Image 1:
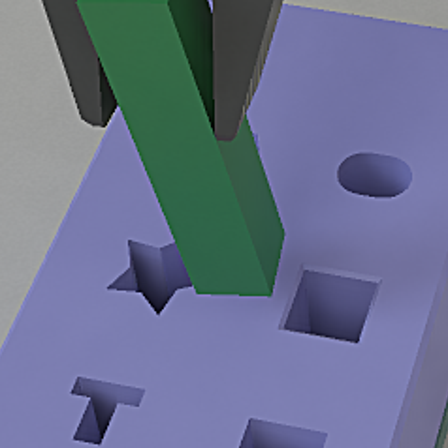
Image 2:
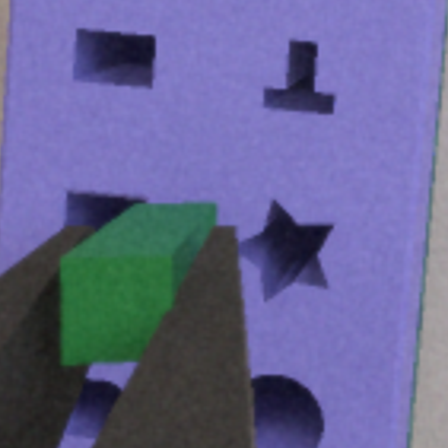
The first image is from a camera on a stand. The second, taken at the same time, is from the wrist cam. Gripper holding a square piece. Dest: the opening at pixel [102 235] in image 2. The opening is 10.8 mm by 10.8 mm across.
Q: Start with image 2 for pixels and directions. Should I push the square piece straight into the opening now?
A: Not yet. Swing the square piece's rear end 6° to the left and 4° toward the bottom of the picture, pivoting on its tip. Turn it 6° clockwise, as seen from its rear end. Shift the square piece 12 mm to the left. Then guide it straight in.
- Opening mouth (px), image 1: (330, 303)
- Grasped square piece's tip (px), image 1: (241, 263)
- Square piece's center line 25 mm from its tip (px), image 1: (200, 151)
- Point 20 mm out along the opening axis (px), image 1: (323, 211)
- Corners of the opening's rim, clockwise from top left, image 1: (304, 266), (377, 280), (358, 340), (282, 326)
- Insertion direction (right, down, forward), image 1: [0.00, 0.68, 0.74]
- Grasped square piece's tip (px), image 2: (177, 242)
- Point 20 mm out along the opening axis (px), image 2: (60, 265)
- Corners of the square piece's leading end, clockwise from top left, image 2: (136, 203), (217, 201), (219, 280), (137, 282)
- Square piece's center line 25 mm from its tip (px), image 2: (156, 266)
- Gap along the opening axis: 8 mm
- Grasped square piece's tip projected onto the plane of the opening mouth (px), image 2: (189, 231)
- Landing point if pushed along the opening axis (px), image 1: (246, 297)
